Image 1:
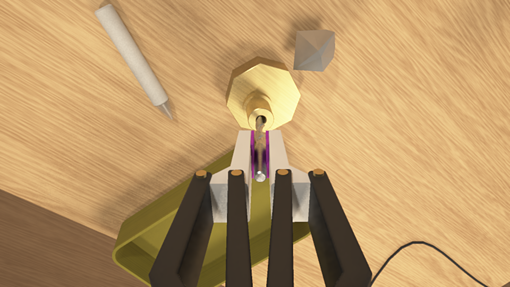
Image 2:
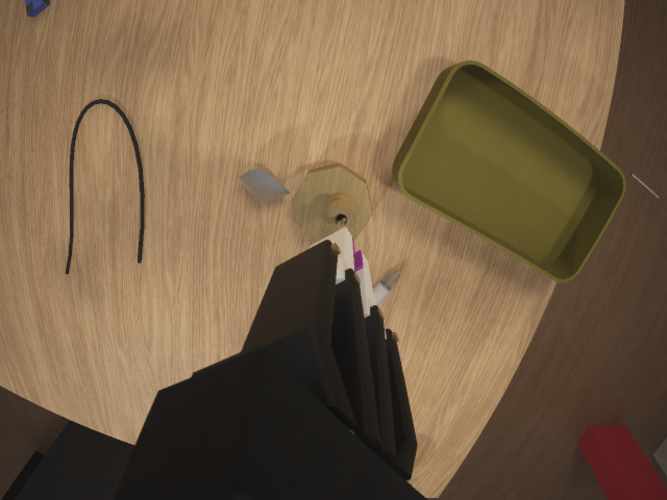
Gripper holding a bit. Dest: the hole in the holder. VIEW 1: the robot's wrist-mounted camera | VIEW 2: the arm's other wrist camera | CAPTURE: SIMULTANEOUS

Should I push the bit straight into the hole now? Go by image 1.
Not yet. Swing the bit's tail end 6° right and 4° to the far side, pivoting on its leading end. Shift the bit 0.6 mm right. Then push it straight in.
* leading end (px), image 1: (260, 120)
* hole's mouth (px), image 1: (261, 120)
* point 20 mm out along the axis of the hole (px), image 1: (265, 134)
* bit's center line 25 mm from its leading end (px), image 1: (260, 137)
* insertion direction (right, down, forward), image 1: [-0.11, -0.51, 0.85]
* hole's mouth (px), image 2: (341, 219)
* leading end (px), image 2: (341, 220)
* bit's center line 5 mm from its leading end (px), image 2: (341, 224)
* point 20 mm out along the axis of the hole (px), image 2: (340, 230)
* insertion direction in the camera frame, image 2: [0.03, -0.36, 0.93]
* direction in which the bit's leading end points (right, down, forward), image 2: [0.01, -0.47, 0.88]
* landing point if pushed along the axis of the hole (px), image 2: (341, 220)
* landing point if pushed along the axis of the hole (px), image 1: (260, 120)
